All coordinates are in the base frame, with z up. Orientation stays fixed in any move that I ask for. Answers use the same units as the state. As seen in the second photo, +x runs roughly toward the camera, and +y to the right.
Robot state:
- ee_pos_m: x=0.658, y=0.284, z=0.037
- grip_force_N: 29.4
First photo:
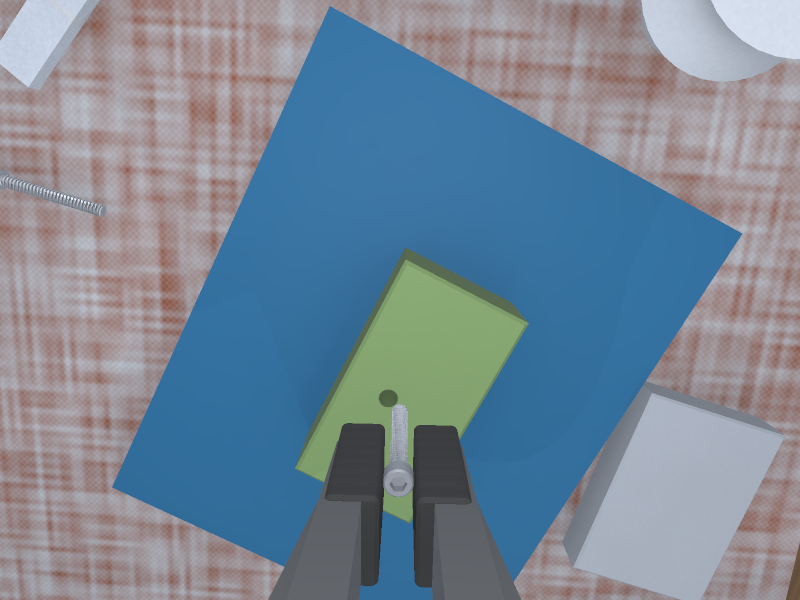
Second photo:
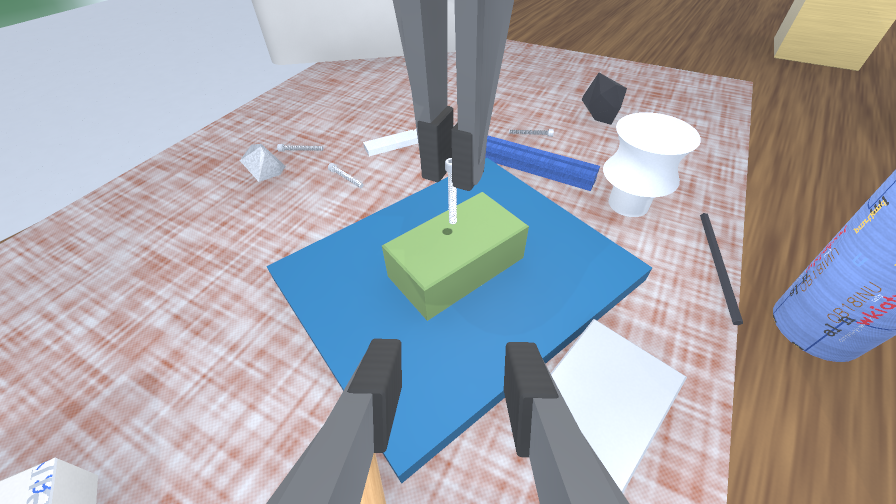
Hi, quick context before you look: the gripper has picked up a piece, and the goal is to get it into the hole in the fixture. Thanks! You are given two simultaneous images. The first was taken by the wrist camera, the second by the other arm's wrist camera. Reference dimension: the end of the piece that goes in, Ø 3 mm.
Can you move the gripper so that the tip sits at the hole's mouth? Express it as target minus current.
x=-0.001, y=-0.002, z=-0.006
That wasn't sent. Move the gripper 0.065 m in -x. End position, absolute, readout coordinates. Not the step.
x=0.593, y=0.284, z=0.037
